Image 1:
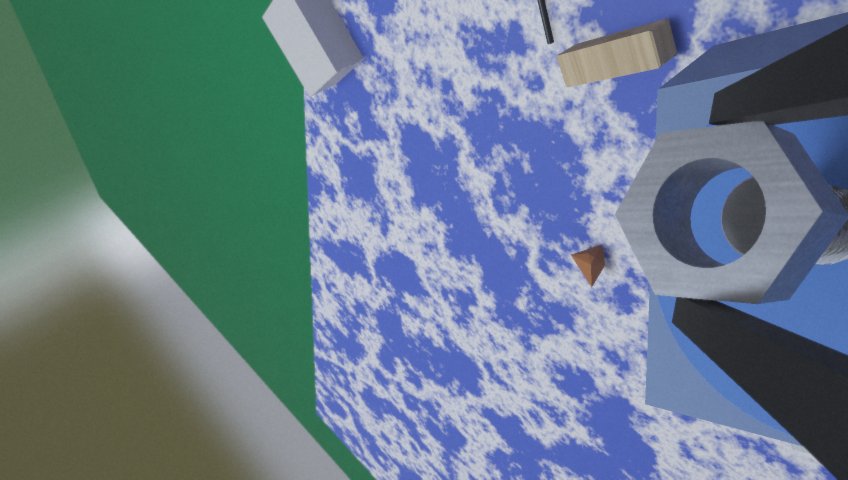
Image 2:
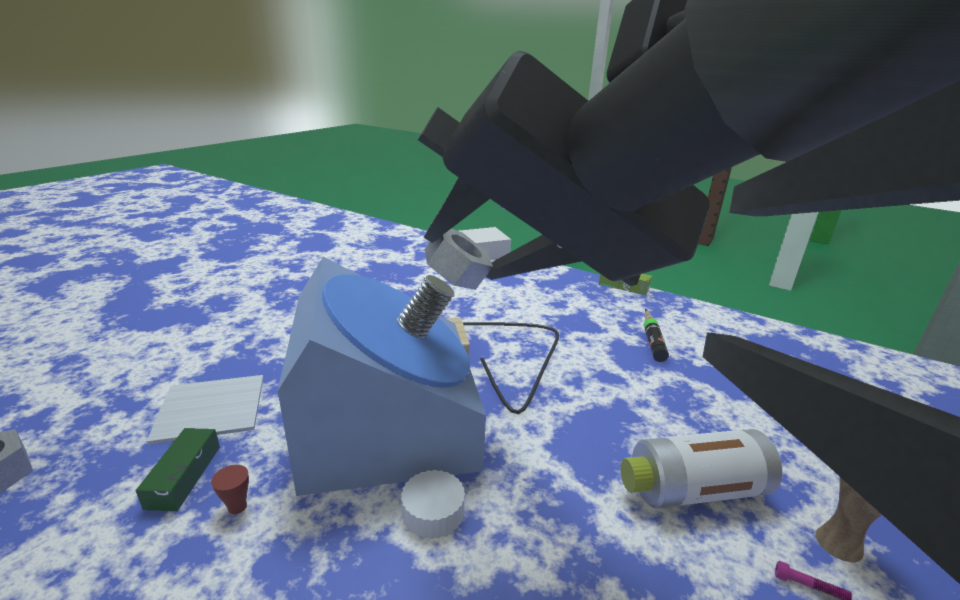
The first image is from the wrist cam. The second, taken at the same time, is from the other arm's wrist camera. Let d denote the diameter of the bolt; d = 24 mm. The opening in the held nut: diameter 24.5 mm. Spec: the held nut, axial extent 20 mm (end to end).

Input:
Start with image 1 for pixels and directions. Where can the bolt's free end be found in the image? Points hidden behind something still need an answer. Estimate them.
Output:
(764, 216)
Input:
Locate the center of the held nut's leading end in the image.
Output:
(740, 217)
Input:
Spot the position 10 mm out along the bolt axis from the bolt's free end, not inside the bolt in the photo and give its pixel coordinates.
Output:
(746, 214)
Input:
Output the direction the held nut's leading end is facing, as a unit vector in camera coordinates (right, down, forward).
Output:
[0.75, 0.02, 0.66]
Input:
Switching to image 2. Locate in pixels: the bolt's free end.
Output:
(441, 284)
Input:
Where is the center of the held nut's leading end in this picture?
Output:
(449, 269)
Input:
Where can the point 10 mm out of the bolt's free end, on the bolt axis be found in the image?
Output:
(449, 273)
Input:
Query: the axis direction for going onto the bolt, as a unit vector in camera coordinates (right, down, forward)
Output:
[-0.57, 0.78, 0.27]
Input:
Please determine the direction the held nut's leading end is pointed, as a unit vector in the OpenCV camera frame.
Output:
[-0.57, 0.75, 0.35]
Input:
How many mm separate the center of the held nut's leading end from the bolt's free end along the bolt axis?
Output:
12.2 mm
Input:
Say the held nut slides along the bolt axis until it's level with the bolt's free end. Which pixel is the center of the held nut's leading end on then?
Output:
(439, 284)
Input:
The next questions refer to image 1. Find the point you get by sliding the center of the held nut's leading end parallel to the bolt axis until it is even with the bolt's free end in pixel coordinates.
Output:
(763, 220)
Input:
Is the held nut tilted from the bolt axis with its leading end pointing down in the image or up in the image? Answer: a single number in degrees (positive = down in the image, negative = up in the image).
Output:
0
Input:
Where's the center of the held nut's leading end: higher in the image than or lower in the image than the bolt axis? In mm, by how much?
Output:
0.9 mm lower
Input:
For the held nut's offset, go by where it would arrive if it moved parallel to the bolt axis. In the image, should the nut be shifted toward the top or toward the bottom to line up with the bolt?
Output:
Toward the top
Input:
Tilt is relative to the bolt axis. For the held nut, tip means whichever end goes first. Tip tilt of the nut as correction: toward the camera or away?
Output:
As correction, the tip should be tilted 5° toward the camera.
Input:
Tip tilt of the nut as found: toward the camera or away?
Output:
As found, the tip is tilted 5° away from the camera.
